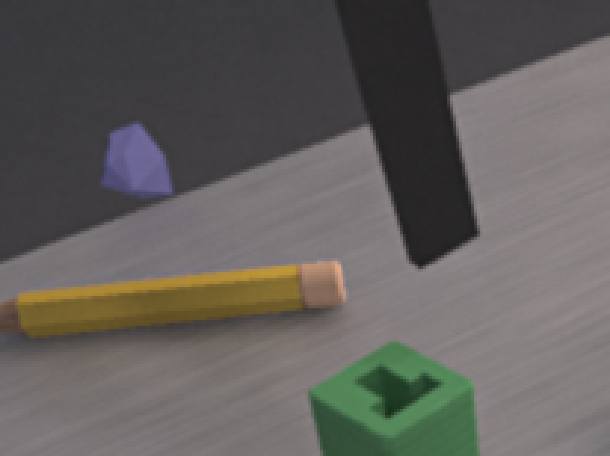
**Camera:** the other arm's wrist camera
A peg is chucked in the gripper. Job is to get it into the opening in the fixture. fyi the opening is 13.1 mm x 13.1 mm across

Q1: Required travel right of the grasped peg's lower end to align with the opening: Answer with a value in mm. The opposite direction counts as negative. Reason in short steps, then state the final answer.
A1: Bottom at [431, 239], opening at [389, 386]
Gap along the axis ≈ 24.4 mm
Pushed straight in, it lands at [445, 371]
Its miss has a component of 57.3 px right
Scale that way ≈ 5.67 px/mm
Offset = 57.3 / 5.67 = 10.1 mm
Final answer: -10.1
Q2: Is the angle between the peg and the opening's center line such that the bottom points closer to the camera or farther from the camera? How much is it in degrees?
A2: farther, 8 degrees
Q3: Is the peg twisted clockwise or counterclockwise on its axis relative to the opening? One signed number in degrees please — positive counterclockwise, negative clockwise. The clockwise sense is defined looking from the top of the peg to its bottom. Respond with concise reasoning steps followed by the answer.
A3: Across its bottom, its midline runs from [404, 255] to [458, 223]
Matched to the opening, that would run from [408, 257] to [453, 221]
So it's rolled about 13° clockwise
Final answer: -13
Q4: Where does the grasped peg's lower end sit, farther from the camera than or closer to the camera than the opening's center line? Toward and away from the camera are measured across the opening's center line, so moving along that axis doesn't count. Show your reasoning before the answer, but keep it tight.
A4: Bottom at [431, 239], opening at [389, 386]
Gap along the axis ≈ 24.4 mm
Pushed straight in, it lands at [445, 371]
Its miss has a component of 7.5 px farther from the camera
Scale that way ≈ 3.27 px/mm
Offset = 7.5 / 3.27 = 2.3 mm
Final answer: farther
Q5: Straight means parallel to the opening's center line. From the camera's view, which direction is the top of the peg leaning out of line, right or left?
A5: Left
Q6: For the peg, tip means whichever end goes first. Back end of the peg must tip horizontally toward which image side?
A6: Right
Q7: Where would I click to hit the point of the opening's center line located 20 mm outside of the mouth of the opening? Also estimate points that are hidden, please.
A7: [373, 280]
